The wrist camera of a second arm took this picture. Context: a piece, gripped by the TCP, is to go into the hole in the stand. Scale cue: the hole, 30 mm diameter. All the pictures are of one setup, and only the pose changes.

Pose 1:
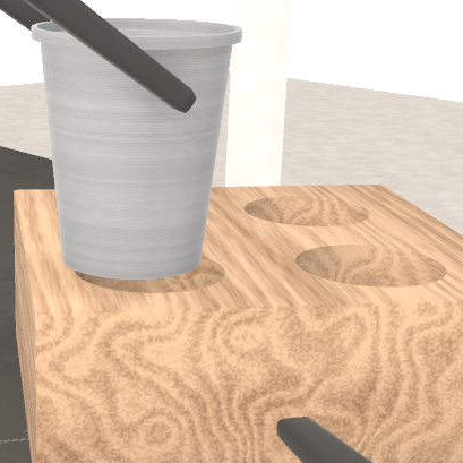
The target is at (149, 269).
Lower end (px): (131, 258)
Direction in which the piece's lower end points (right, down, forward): [-0.01, 0.95, 0.33]

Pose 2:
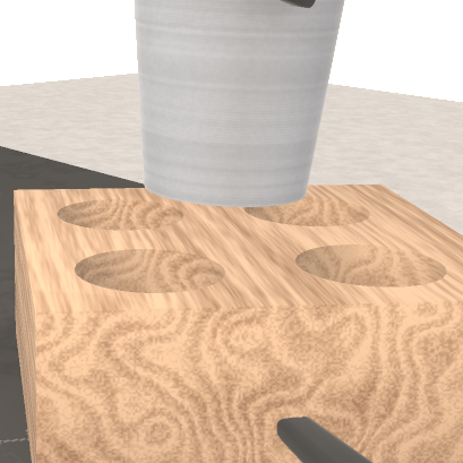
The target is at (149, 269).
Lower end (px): (224, 188)
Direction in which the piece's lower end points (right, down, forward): [-0.03, 0.95, 0.32]

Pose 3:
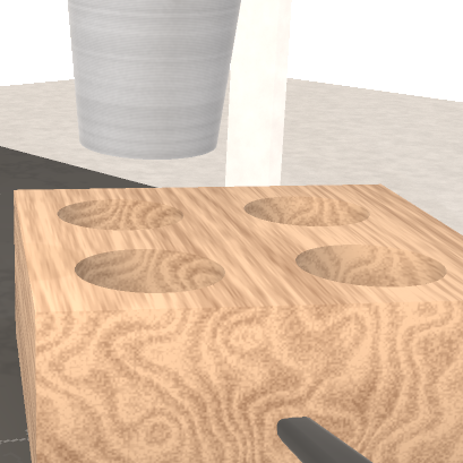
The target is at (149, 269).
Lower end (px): (148, 141)
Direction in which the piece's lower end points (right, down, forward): [-0.02, 0.92, 0.38]

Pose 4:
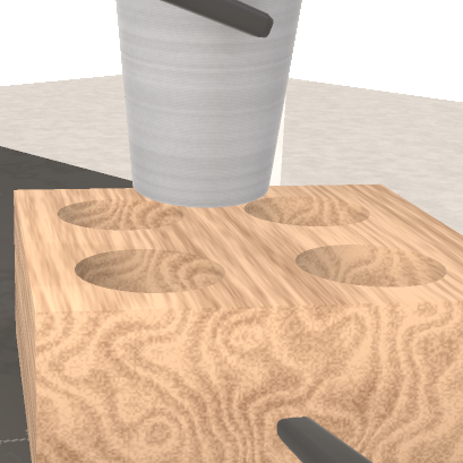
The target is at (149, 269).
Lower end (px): (200, 184)
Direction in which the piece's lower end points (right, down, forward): [0.00, 0.90, 0.43]

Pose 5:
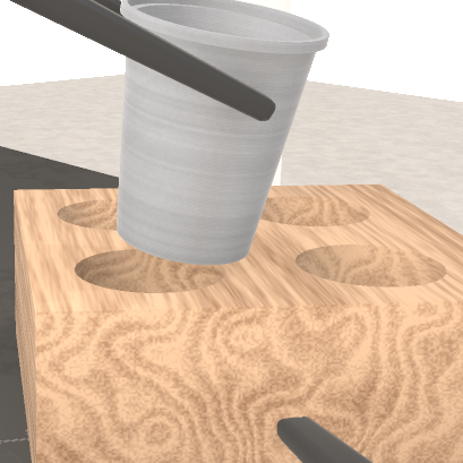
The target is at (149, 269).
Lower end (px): (182, 237)
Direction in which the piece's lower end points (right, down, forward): [-0.14, 0.90, 0.42]

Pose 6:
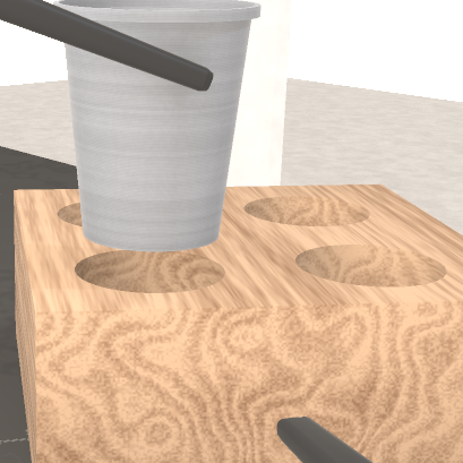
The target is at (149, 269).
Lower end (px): (150, 233)
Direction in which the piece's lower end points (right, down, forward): [-0.01, 0.95, 0.32]

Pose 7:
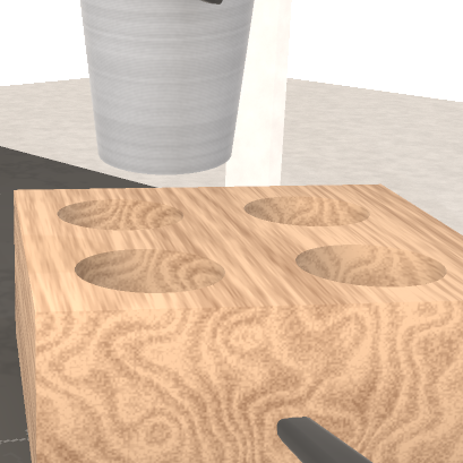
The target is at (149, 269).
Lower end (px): (164, 152)
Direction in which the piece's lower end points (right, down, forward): [0.02, 0.89, 0.45]

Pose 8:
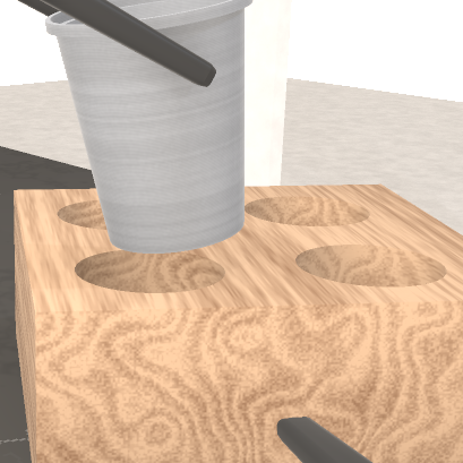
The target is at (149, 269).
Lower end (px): (176, 229)
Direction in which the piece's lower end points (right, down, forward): [0.15, 0.92, 0.37]
